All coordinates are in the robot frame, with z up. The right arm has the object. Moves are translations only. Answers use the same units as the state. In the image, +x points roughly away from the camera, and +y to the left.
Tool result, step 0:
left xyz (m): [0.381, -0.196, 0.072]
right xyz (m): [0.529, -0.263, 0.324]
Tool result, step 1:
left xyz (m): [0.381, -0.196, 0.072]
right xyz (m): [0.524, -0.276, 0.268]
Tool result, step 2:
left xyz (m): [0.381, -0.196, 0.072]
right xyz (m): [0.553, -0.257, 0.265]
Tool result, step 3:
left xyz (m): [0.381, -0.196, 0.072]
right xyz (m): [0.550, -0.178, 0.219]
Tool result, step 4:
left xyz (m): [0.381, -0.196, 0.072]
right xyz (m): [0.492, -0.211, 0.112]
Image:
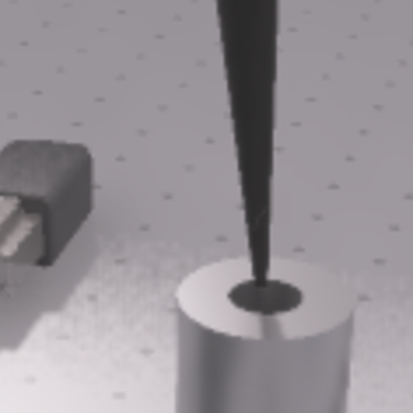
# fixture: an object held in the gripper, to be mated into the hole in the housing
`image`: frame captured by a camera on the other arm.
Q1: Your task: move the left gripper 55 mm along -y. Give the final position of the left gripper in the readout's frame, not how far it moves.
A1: [0.381, -0.251, 0.072]
